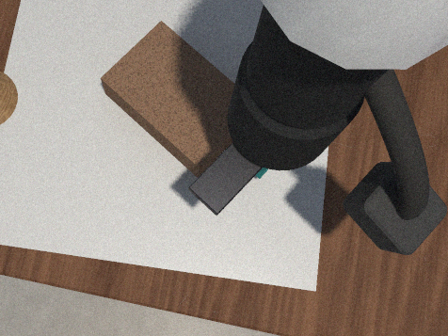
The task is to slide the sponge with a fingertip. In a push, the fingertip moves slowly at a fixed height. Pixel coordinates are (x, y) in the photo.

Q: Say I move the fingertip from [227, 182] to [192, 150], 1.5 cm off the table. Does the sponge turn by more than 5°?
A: Yes.
